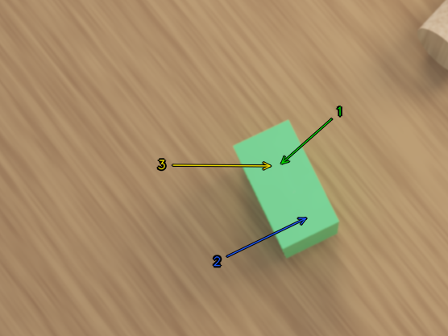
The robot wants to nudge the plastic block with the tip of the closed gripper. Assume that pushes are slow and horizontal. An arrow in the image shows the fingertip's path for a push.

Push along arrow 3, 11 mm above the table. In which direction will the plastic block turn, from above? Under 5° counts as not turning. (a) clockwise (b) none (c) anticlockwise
a
